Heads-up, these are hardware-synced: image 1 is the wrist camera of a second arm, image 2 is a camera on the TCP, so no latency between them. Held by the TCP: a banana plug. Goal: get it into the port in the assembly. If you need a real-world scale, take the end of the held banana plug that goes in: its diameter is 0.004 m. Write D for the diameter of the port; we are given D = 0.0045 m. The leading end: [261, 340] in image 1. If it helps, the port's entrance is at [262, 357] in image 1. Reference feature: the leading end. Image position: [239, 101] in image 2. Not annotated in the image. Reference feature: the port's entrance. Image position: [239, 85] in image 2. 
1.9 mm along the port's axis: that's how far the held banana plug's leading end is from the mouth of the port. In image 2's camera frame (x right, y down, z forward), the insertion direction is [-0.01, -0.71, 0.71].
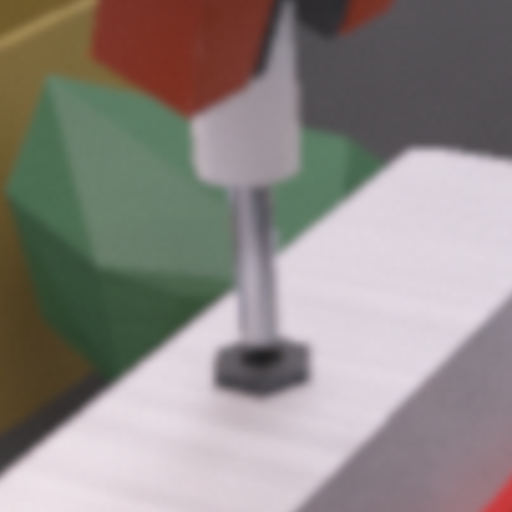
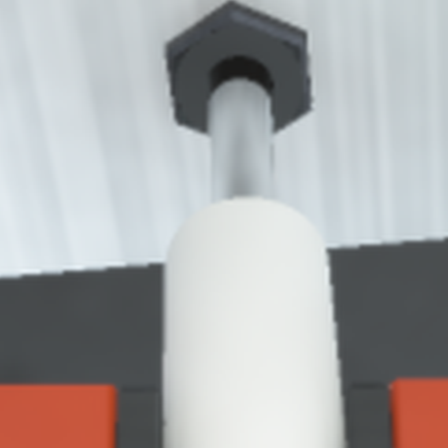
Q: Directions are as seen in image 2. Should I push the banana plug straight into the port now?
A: Yes. It's lined up and straight, so push it straight in.
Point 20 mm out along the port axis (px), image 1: [246, 166]
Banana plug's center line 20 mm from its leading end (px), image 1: [247, 146]
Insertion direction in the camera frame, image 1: [0.05, 0.90, 0.43]
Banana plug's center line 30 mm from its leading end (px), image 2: [252, 401]
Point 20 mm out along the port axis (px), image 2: [241, 267]
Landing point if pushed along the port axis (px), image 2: [239, 86]
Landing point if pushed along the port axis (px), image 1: [262, 357]
